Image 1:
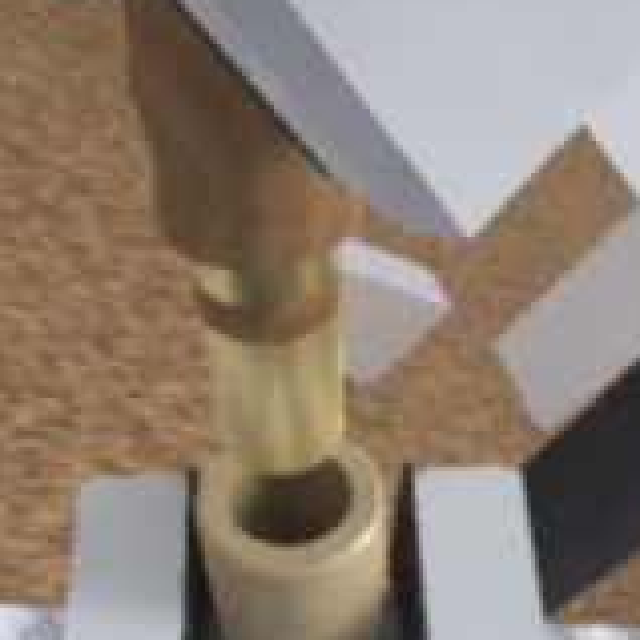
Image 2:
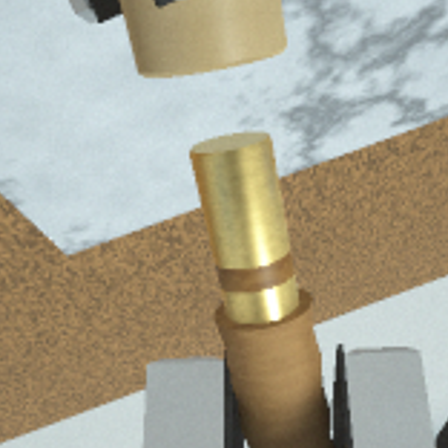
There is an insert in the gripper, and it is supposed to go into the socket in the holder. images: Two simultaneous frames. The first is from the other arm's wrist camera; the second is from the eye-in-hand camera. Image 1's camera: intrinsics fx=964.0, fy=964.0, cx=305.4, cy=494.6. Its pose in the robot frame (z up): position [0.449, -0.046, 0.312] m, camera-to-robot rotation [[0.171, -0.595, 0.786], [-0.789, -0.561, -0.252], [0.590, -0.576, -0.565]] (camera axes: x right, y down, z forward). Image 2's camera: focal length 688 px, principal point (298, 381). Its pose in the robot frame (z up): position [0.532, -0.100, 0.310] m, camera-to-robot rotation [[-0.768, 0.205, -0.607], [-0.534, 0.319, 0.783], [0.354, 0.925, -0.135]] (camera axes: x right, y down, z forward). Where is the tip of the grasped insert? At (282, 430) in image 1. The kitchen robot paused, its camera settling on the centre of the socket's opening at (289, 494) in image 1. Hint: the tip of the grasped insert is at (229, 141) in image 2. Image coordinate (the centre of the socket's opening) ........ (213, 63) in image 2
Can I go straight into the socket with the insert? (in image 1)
Yes. It's lined up and straight, so slide it straight in.
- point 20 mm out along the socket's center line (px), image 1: (263, 237)
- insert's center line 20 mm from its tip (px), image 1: (251, 119)
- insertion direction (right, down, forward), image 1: [0.05, 0.62, 0.78]
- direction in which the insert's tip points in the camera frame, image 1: [0.05, 0.62, 0.78]
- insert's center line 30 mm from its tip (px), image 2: (287, 427)
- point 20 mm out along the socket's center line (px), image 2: (258, 289)
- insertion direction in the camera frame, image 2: [-0.15, -0.85, -0.51]
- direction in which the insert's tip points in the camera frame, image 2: [-0.16, -0.85, -0.51]
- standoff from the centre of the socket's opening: 6.2 mm
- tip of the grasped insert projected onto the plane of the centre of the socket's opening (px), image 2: (214, 63)
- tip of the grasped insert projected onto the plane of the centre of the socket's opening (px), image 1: (289, 495)
